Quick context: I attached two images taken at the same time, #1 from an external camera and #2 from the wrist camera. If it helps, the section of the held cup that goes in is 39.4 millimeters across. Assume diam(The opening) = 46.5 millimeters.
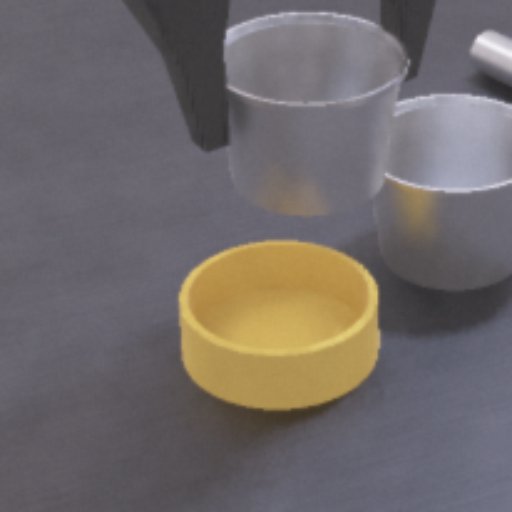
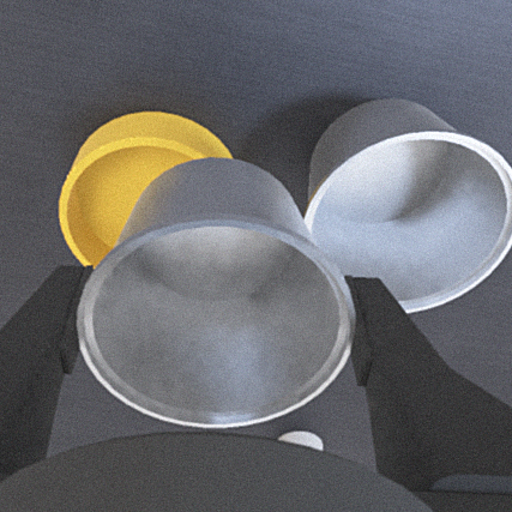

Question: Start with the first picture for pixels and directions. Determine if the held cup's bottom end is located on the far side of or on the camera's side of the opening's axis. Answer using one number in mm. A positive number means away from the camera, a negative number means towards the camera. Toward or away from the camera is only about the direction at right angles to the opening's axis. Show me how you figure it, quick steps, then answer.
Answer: The first picture: leading end at (308, 175), opening at (278, 294)
The second picture: leading end at (215, 235), opening at (151, 224)
Let g be the gap along the axis, d the offset away from the first picture's camera, and s the offset to the right in the first picture
s ≈ 8.4 mm
In the first picture it looks 30.3 mm out along the axis: 0.82 g + 0.57 d - 0.01 s = 30.3
In the second picture it looks -0.3 mm out along the axis: 0.54 g - 0.78 d + 0.3 s = -0.3
Solving: g = 23.3 mm, d = 19.8 mm
So: 19.8

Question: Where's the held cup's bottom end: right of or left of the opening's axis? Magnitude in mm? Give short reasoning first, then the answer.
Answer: Leading end at (308, 175), opening at (278, 294)
Gap along the axis ≈ 23.2 mm
Pushed straight in, it lands at (309, 251)
Its miss has a component of 32.3 px right
Scale that way ≈ 3.86 px/mm
Offset = 32.3 / 3.86 = 8.4 mm
So: 8.4 mm right

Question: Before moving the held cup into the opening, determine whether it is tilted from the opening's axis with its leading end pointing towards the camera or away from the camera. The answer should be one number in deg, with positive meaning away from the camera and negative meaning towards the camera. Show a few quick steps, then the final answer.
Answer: If it were straight, the held cup would be seen about 58° from end-on
It's seen about 59° from end-on
Its tail end leans 59 - 58 = 1° away from the camera, so its leading end points towards the camera
So: -1
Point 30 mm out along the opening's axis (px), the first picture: (275, 195)
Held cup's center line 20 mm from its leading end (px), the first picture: (307, 108)
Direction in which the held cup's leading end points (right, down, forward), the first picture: [0.02, 0.91, 0.41]
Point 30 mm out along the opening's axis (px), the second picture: (138, 292)
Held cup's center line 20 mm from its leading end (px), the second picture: (215, 289)
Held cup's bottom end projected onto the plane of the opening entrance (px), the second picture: (216, 187)
